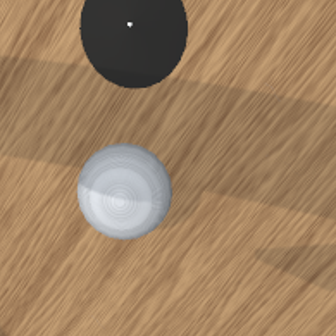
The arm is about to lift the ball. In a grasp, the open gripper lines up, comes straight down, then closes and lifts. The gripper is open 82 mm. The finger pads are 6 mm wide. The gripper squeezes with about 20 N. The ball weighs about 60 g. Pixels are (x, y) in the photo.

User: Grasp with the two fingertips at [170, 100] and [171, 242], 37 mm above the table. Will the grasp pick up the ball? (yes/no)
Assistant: no
